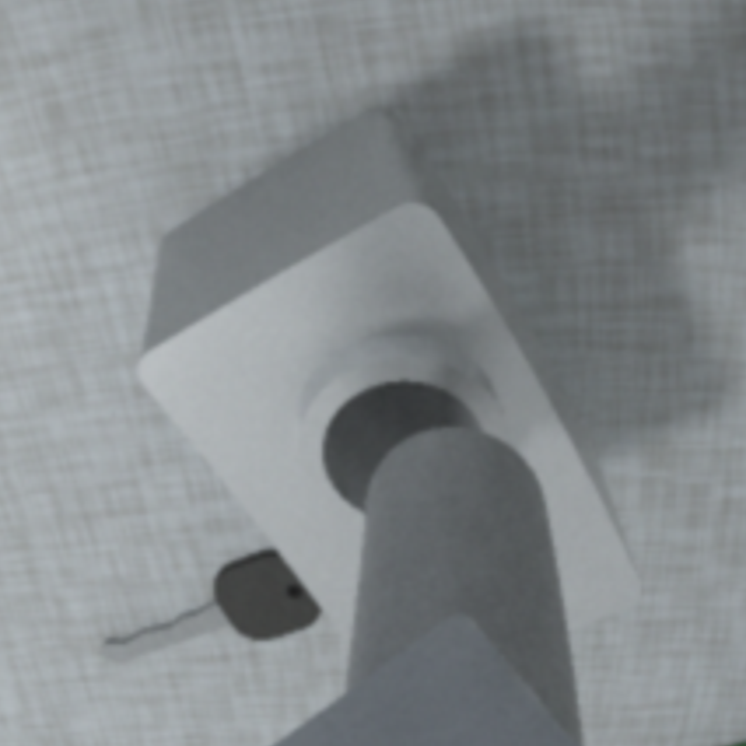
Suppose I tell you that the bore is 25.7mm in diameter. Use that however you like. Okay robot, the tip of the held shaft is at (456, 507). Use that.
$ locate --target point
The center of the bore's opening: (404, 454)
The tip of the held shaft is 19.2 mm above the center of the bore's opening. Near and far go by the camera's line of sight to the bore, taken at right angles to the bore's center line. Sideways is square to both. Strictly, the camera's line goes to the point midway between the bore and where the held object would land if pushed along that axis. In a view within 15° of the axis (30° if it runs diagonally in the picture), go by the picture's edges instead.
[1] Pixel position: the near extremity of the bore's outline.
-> (389, 381)
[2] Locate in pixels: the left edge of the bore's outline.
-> (323, 466)
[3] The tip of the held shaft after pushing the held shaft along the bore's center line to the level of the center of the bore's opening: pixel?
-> (441, 433)
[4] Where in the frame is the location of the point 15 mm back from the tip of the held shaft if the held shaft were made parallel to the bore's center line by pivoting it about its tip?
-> (468, 575)
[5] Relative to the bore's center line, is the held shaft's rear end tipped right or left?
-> left
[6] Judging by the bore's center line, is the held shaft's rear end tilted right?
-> no
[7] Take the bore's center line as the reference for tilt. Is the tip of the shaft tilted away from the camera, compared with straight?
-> Yes
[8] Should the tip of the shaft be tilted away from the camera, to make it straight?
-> No
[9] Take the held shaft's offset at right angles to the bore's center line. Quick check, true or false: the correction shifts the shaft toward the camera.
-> False
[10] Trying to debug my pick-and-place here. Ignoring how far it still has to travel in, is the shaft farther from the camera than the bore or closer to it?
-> Closer
